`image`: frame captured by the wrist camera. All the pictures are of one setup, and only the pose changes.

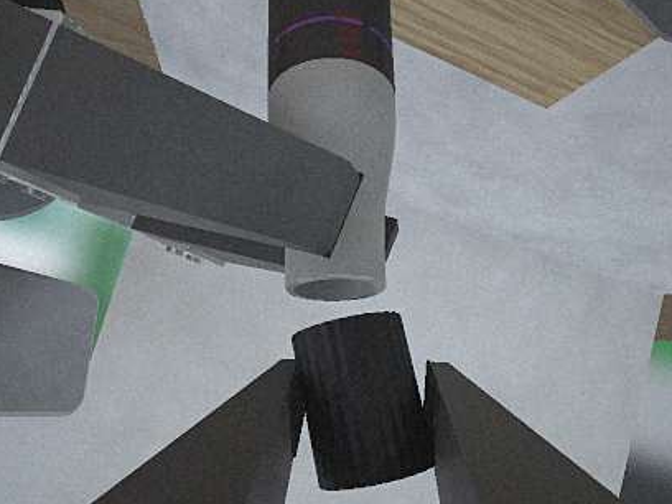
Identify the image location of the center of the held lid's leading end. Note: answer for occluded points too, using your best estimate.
[346, 327]
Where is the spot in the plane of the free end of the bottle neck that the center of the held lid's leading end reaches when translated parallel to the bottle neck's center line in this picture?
[345, 306]
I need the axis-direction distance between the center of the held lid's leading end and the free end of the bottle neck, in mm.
5 mm

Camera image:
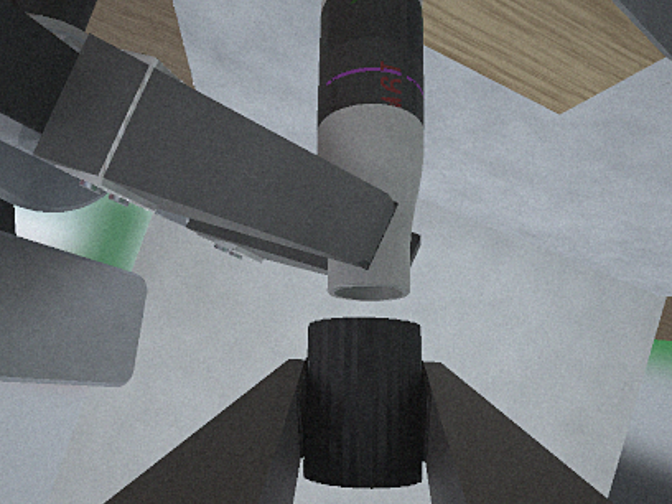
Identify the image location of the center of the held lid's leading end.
[364, 326]
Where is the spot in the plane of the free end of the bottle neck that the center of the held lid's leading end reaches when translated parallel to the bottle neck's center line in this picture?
[364, 289]
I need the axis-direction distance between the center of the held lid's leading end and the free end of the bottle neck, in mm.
8 mm

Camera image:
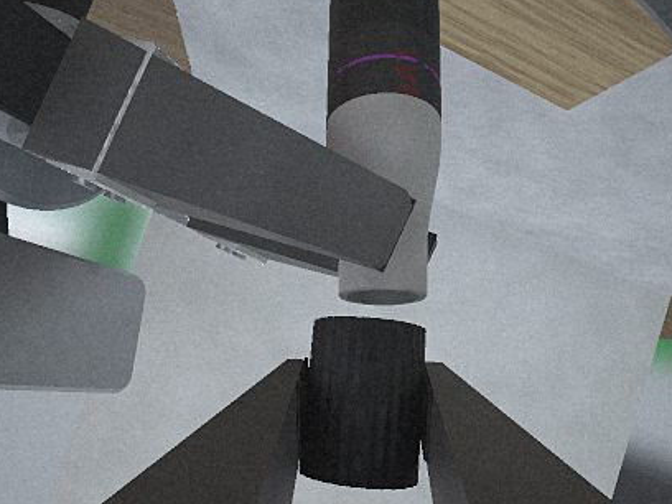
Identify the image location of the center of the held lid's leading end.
[369, 326]
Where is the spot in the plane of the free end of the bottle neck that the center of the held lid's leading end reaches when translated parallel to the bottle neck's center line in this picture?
[369, 299]
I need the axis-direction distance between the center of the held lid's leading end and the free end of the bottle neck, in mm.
6 mm

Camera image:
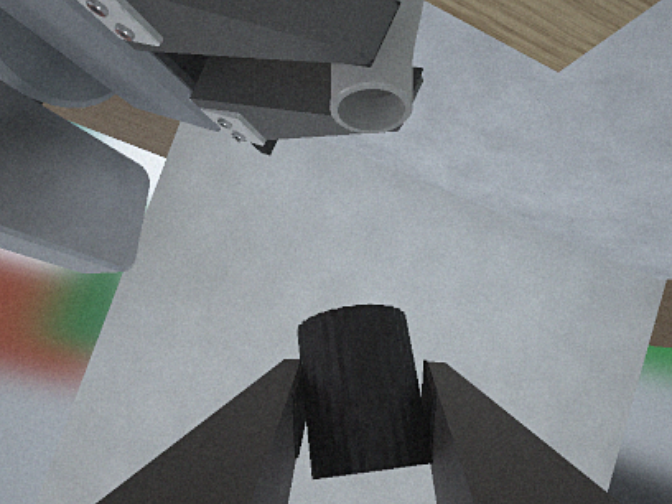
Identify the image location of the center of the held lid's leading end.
[351, 324]
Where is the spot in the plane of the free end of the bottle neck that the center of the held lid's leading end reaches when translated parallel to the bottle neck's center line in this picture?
[354, 125]
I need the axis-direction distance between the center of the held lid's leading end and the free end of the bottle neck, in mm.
49 mm

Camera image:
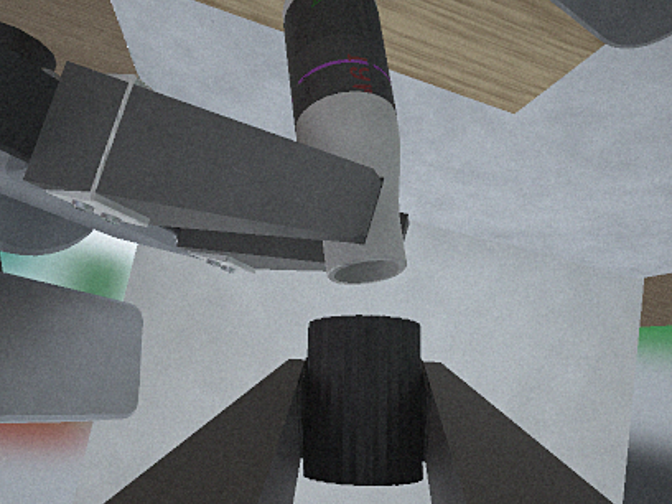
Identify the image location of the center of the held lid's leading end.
[364, 325]
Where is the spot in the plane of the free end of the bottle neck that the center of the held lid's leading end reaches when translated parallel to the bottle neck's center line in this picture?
[356, 266]
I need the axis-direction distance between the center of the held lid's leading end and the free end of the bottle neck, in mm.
14 mm

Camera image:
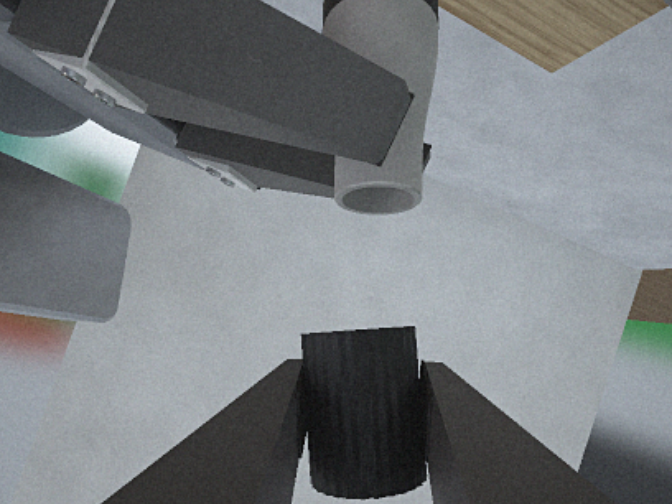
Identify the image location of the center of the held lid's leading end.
[357, 329]
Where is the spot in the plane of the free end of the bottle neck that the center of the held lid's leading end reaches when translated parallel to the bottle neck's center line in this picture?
[359, 204]
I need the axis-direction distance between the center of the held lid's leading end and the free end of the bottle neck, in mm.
28 mm

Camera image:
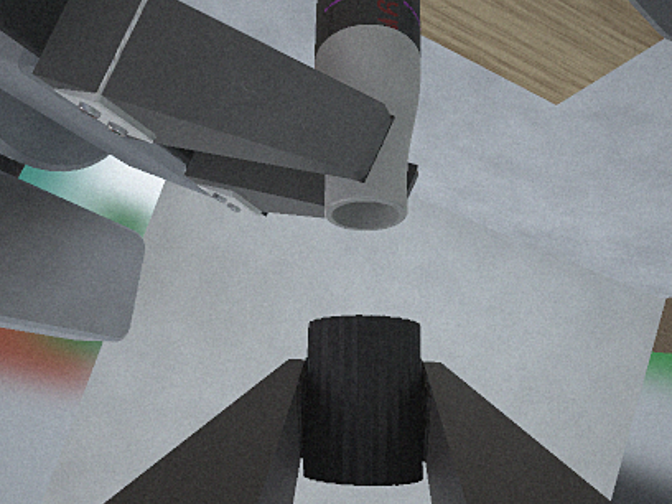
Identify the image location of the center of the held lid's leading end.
[364, 325]
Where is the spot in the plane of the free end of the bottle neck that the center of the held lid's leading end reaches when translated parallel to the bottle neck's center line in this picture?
[365, 216]
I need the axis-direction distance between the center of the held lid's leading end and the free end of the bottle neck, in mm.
26 mm

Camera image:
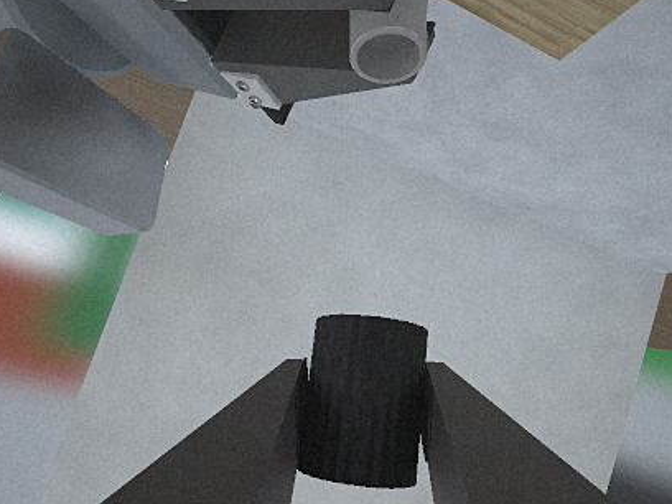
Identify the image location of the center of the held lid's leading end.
[371, 326]
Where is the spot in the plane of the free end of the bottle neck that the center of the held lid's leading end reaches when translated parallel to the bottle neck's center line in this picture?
[373, 60]
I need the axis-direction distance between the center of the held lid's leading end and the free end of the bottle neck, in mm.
67 mm
